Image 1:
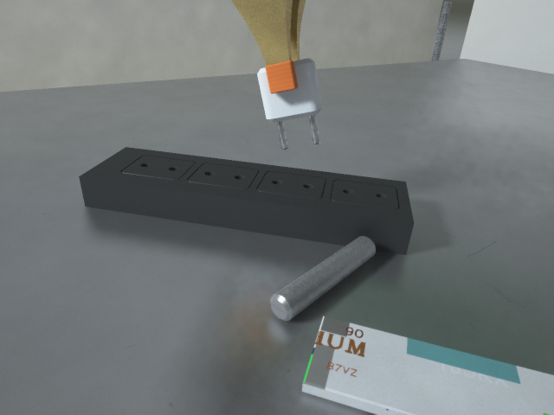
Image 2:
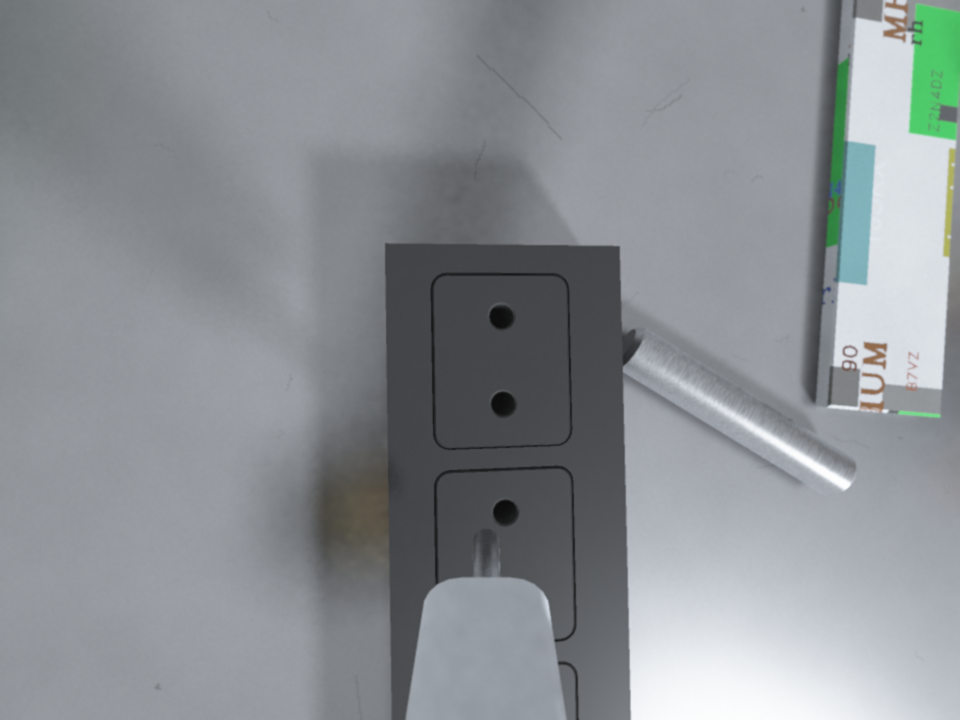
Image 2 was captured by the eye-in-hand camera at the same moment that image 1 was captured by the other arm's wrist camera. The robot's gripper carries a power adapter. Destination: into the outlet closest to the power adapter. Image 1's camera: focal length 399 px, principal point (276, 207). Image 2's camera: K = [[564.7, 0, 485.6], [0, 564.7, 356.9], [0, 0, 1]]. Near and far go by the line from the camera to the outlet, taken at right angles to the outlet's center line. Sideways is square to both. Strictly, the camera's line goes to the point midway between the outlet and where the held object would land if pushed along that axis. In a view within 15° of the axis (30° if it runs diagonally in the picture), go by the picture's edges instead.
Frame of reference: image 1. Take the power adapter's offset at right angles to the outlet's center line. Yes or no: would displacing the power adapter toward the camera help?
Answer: Yes

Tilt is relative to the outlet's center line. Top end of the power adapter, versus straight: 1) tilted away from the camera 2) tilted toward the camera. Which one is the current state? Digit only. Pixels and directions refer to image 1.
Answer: 1

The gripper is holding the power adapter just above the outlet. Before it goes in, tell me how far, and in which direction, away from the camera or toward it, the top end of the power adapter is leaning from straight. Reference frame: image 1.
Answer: 10 degrees, away from the camera

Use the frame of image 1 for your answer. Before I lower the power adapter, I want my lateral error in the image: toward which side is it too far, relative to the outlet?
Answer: The right.

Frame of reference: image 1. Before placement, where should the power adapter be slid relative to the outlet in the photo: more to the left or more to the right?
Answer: It should be slid more to the left.

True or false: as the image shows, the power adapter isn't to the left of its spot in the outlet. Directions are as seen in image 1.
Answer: True

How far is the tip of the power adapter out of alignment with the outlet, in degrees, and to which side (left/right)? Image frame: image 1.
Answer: 15 degrees, right

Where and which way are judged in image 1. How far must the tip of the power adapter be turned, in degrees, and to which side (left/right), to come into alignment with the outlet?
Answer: 15 degrees, left

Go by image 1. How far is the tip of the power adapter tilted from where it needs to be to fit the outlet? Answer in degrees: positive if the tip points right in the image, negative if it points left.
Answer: +15°
